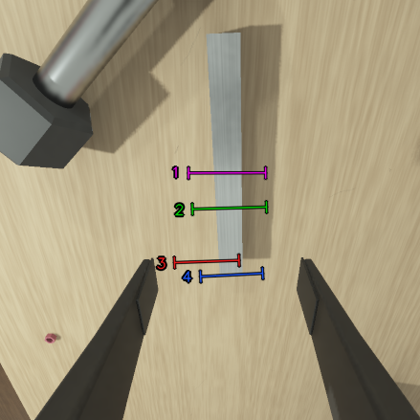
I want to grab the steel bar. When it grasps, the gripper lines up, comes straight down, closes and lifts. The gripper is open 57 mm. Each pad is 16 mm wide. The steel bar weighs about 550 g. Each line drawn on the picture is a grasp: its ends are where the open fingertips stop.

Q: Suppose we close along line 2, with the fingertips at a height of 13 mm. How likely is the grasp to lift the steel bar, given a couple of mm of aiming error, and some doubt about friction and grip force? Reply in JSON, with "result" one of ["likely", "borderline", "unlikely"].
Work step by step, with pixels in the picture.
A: Open fingertips: (192, 209) and (266, 206)
Way in: clear.
The fingers overlap it by 9 mm from their tips.
Width at the pads: 18 mm
Once gripped, the pads press on it head-on.
Weight: about 550 g
Center of mass: (227, 171), 28 mm horizontally from the middle of where it's gripped
The pads can hold that.
Answer: {"result": "likely"}
